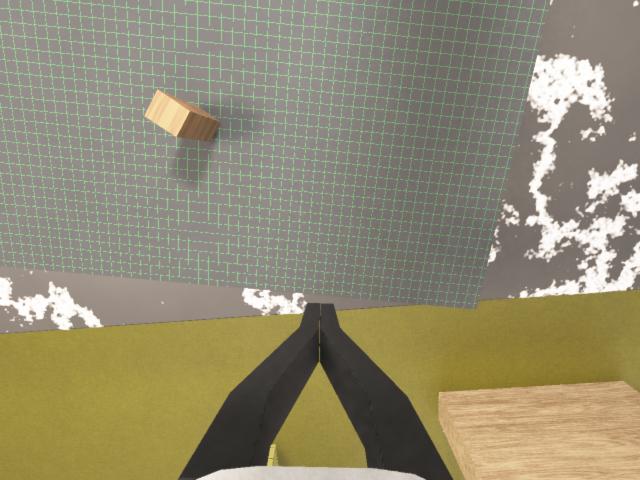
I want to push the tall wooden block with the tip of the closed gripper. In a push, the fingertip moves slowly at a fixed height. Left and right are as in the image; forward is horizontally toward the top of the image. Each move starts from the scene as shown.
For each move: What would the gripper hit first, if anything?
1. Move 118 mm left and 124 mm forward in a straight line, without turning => Nothing
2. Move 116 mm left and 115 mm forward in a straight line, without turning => Nothing
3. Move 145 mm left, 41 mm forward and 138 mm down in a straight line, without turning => Nothing
